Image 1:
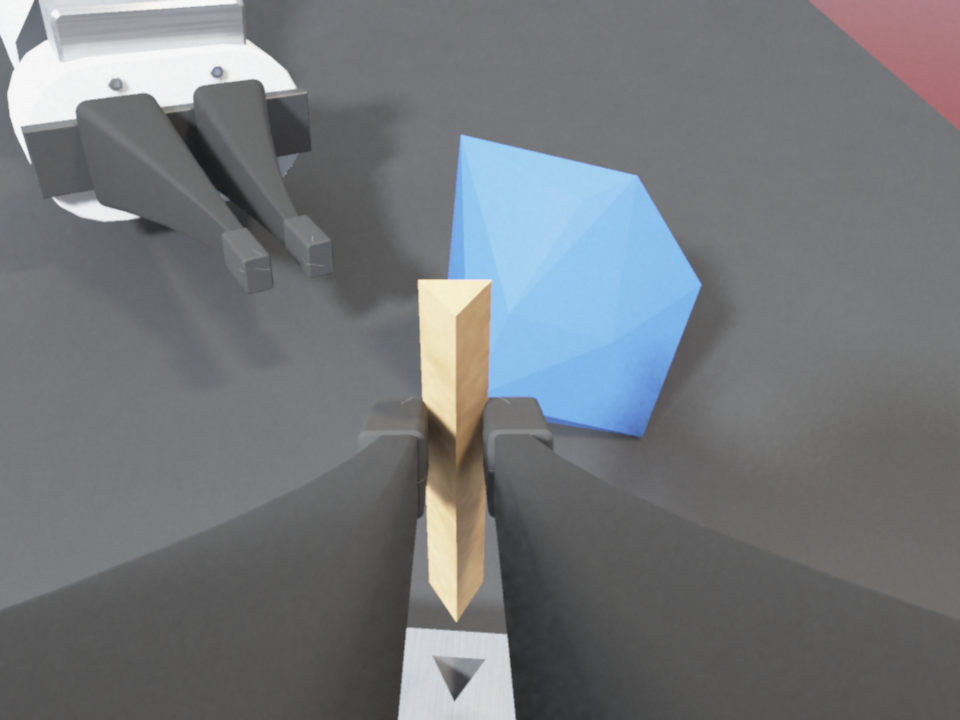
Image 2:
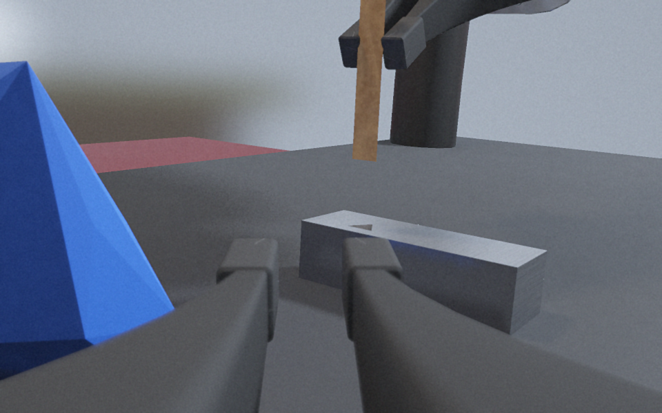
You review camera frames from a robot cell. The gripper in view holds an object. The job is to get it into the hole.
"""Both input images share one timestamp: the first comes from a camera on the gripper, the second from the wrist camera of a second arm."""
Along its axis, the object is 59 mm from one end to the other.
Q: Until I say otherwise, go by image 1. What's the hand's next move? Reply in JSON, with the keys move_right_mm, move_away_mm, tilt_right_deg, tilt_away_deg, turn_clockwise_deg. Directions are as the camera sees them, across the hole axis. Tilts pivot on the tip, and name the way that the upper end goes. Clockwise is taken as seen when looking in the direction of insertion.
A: {"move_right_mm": -0.1, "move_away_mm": -0.1, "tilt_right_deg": -1, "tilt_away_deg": 0, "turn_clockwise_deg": 6}
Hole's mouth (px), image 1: (457, 671)
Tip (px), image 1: (456, 594)
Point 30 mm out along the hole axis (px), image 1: (455, 568)
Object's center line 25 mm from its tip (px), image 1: (456, 489)
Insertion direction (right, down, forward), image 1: [-0.01, 0.79, 0.62]
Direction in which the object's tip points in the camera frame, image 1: [-0.02, 0.79, 0.61]
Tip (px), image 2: (367, 159)
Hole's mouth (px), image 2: (363, 226)
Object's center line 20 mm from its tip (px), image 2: (371, 98)
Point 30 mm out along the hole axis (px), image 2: (369, 138)
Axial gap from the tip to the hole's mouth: 2.3 cm
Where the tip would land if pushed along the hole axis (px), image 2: (363, 226)
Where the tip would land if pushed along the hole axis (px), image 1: (457, 671)
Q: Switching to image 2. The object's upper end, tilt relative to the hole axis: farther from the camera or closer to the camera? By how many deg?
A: 0°
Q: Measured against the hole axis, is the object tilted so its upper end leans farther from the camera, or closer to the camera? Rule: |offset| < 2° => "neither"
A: neither
